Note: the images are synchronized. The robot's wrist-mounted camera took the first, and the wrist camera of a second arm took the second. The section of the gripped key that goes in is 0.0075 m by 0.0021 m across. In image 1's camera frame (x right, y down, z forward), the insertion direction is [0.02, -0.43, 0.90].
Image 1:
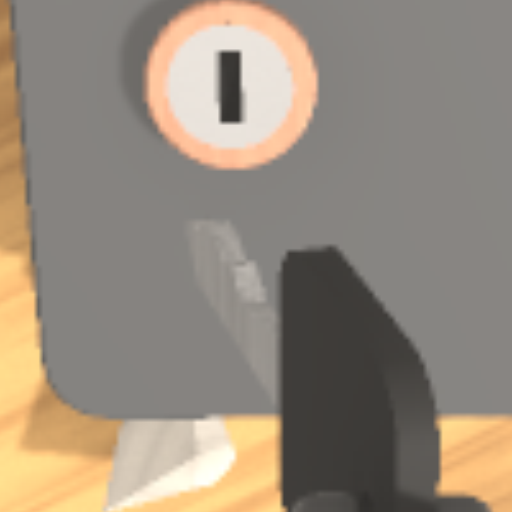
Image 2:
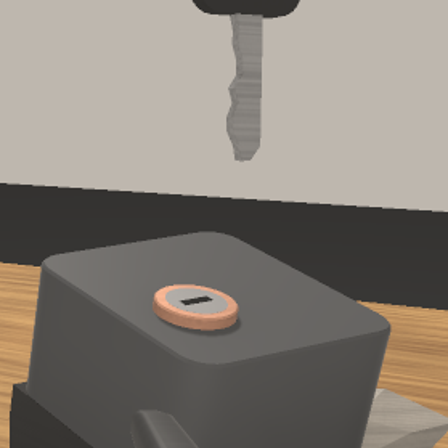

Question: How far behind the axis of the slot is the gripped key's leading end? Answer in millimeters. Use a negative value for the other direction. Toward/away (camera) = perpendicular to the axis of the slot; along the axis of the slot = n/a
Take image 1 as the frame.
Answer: 5
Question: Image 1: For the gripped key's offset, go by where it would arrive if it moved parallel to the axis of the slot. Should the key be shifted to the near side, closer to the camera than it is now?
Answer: Yes
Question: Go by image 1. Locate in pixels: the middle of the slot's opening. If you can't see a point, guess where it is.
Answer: (229, 87)
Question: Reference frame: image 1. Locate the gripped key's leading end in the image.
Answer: (199, 230)
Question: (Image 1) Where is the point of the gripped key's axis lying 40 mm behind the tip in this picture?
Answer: (337, 439)
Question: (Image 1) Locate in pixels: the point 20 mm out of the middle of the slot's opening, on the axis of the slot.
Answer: (214, 142)
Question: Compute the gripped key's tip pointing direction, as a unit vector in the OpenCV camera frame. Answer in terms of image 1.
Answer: [-0.33, -0.49, 0.80]
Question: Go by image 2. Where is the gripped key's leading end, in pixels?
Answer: (242, 160)
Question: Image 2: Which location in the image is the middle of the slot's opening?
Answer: (196, 300)
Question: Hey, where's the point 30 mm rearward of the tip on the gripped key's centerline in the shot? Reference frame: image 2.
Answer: (245, 12)
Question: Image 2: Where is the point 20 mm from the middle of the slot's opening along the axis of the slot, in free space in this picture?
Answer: (211, 213)
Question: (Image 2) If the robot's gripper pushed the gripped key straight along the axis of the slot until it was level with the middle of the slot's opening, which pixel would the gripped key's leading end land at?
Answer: (216, 298)
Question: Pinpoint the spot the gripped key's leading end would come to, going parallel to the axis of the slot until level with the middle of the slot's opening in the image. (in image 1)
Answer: (225, 134)
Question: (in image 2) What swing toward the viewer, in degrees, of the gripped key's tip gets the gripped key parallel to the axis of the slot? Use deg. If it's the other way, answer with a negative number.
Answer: -19
